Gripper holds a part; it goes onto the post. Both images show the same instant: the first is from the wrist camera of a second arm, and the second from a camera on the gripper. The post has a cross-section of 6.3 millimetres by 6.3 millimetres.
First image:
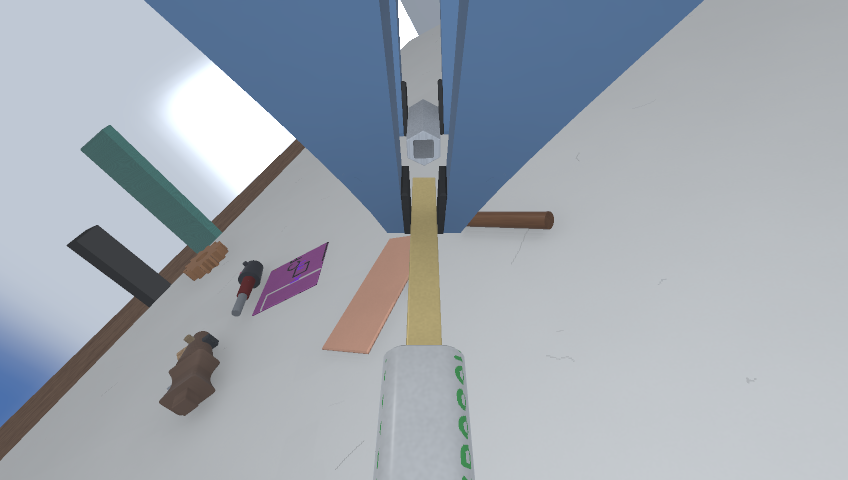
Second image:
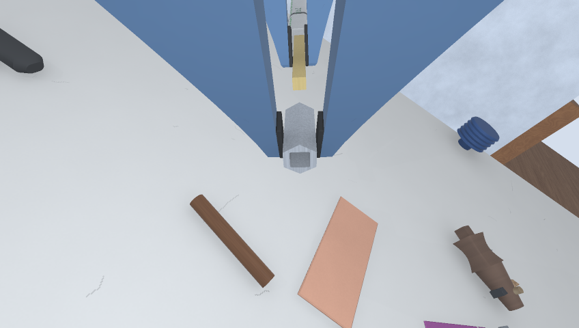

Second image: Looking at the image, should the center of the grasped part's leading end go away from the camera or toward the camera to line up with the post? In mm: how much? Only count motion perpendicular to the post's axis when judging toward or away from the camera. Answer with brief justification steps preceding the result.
The second image: leading end at (299, 115), post at (299, 83)
The first image: leading end at (423, 149), post at (424, 187)
Let g be the gap along the axis, d the offset away from the second image's camera, and s the offset to the right in the second image
s ≈ 0.2 mm
In the second image it looks 12.4 mm out along the axis: 0.45 g + 0.89 d = 12.4
In the first image it looks 12.4 mm out along the axis: 0.55 g - 0.83 d - 0.04 s = 12.4
Solving: g = 24.7 mm, d = 1.4 mm
So: Toward, 1.4 mm
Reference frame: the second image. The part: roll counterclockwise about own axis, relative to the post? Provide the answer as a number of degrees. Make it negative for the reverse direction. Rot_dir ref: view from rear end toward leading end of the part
-2
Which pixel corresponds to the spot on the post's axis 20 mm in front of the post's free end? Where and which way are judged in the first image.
(424, 152)
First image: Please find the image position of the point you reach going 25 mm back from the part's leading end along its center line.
(423, 117)
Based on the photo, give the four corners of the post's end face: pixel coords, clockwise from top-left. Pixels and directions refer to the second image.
(292, 77), (305, 76), (306, 89), (292, 90)
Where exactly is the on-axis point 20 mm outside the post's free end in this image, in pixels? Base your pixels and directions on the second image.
(299, 106)
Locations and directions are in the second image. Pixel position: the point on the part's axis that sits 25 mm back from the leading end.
(299, 157)
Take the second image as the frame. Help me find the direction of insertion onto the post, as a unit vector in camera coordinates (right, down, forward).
[0.03, -0.68, 0.73]
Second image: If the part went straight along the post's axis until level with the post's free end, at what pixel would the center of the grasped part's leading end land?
(299, 86)
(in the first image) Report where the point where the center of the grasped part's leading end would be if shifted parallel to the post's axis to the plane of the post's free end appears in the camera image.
(423, 191)
